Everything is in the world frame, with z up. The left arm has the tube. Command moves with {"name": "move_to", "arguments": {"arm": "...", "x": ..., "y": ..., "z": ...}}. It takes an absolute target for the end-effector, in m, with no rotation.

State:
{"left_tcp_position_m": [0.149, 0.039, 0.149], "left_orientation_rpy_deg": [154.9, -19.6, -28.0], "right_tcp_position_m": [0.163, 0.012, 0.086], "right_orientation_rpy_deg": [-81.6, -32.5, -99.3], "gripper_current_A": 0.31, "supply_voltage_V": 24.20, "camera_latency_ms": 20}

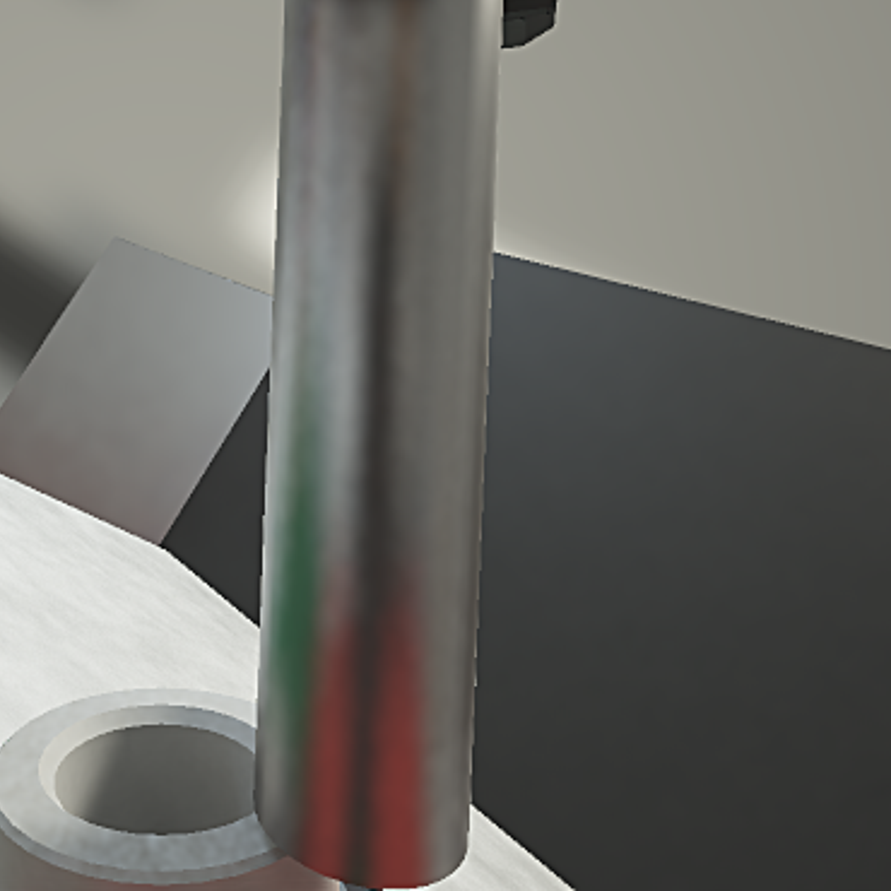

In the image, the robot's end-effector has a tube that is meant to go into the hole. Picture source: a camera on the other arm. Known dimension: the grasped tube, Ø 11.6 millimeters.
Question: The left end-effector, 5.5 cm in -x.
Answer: {"name": "move_to", "arguments": {"arm": "left", "x": 0.094, "y": 0.039, "z": 0.149}}
